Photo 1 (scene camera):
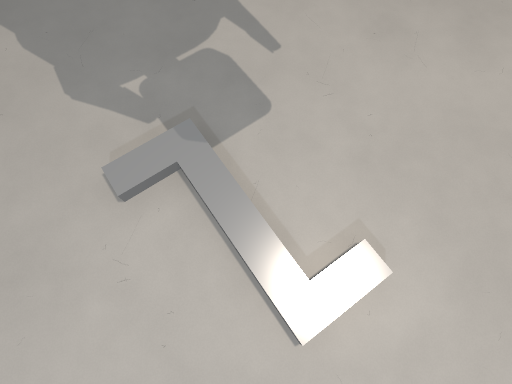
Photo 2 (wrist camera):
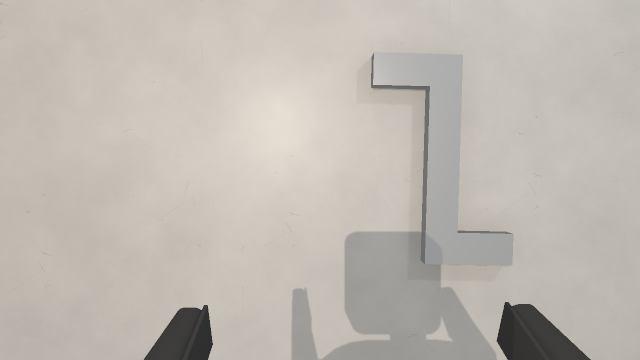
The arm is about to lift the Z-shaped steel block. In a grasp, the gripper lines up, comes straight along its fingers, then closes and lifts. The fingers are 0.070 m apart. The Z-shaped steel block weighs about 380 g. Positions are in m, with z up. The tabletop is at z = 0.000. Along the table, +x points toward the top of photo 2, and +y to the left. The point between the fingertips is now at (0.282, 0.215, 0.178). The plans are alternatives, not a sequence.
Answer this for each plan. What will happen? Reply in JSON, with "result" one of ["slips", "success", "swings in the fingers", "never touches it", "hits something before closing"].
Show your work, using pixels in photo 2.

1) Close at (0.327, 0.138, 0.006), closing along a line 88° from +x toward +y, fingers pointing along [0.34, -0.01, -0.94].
Open fingertips: (391, 157) and (492, 161)
Their height above the table: 0.006 m
Way in: clear.
The fingers overlap it by 0.007 m from their tips.
Width at the pads: 0.021 m
Once gripped, the pads press on it head-on.
Weight: about 380 g
Center of mass: (441, 160)
The pads can hold that.
Answer: {"result": "success"}

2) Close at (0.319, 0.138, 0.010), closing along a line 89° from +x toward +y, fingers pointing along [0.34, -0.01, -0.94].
Open fingertips: (391, 169) and (493, 171)
Their height above the table: 0.010 m
Way in: clear.
The fingers overlap it by 0.003 m from their tips.
Width at the pads: 0.021 m
Once gripped, the pads press on it head-on.
Weight: about 380 g
Center of mass: (441, 160)
The pads can hold that.
Answer: {"result": "success"}
